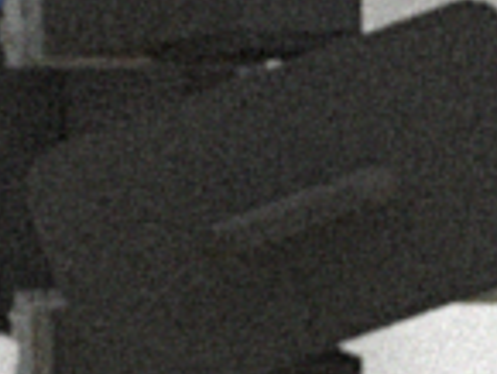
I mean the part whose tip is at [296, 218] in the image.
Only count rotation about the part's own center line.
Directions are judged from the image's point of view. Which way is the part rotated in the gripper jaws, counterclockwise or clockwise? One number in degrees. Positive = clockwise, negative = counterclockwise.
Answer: -19

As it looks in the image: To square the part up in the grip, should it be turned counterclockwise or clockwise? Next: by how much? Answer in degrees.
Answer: Clockwise, 19°
